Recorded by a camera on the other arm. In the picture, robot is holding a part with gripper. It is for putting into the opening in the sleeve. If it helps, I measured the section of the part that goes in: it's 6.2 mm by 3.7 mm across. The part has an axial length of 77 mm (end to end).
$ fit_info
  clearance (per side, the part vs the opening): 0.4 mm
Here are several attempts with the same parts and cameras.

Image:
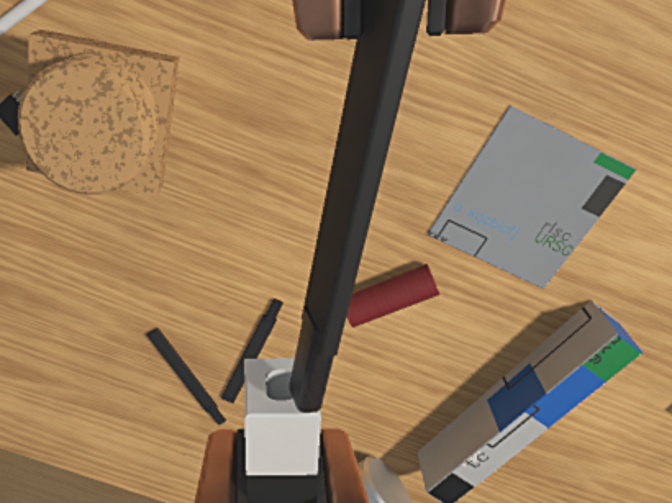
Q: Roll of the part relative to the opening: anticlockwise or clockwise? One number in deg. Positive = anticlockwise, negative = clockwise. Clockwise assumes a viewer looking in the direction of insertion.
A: 13
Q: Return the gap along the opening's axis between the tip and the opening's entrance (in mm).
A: 1.9 mm

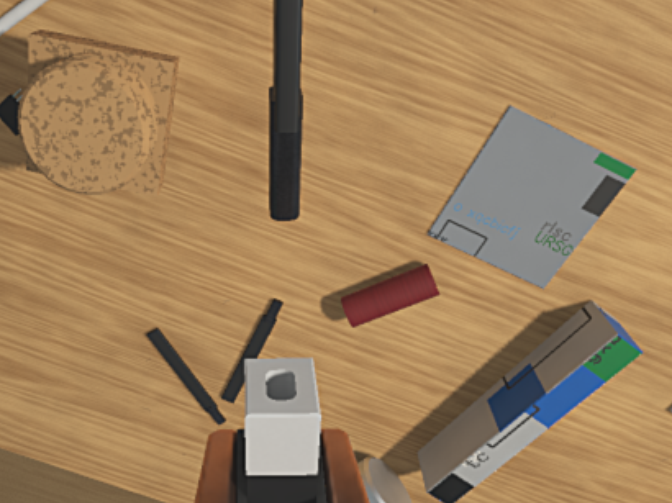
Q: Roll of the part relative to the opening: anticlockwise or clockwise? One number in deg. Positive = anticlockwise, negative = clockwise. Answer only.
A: 0
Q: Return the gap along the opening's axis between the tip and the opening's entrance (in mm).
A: 29.3 mm

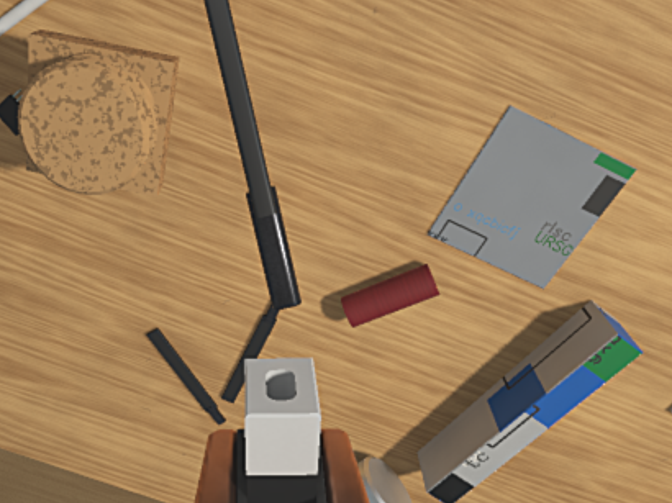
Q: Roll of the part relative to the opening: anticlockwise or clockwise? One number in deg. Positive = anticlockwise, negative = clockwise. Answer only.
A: 1
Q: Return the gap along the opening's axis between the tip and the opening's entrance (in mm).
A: 19.3 mm

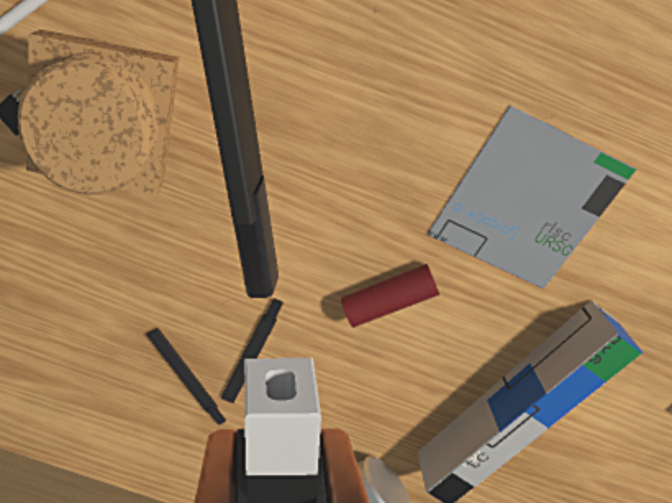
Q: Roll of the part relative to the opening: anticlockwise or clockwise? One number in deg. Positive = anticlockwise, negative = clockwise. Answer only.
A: -13
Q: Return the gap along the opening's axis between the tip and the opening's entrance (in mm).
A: 18.8 mm

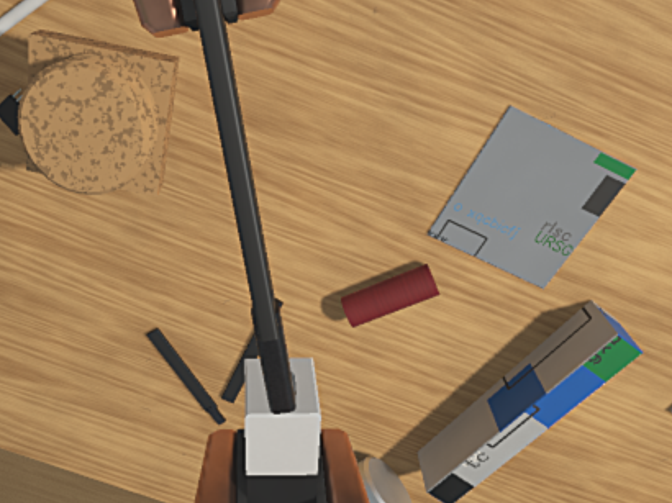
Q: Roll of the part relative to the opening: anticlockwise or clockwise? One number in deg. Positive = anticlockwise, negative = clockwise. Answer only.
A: 0
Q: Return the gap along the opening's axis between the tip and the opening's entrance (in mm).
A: 3.2 mm

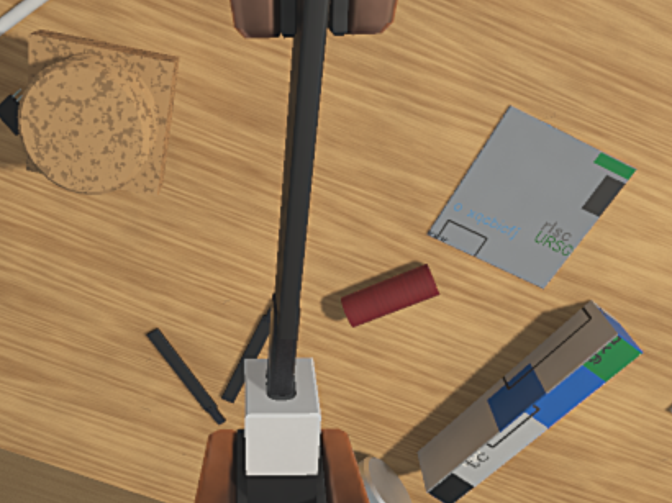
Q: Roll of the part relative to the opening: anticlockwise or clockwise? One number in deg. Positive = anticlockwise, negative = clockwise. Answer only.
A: 2
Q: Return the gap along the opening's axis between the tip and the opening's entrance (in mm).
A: 0.2 mm

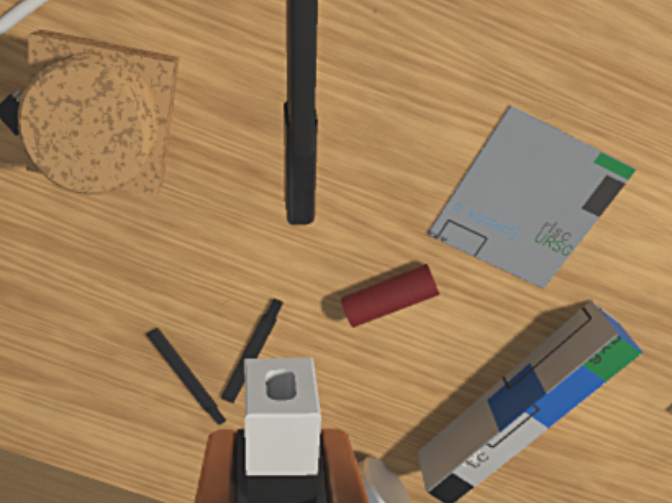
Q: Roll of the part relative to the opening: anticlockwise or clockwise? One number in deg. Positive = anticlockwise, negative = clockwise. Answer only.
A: 1
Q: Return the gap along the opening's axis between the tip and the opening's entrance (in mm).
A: 27.2 mm

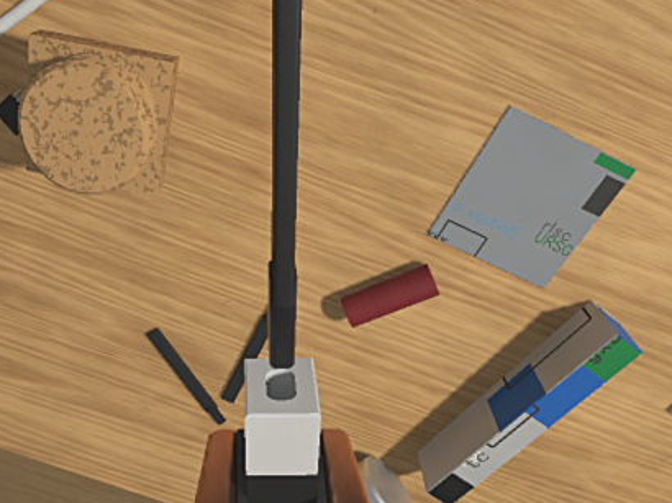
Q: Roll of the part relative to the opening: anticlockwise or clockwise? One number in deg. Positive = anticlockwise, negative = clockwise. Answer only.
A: 0
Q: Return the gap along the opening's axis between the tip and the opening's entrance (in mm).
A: 5.8 mm
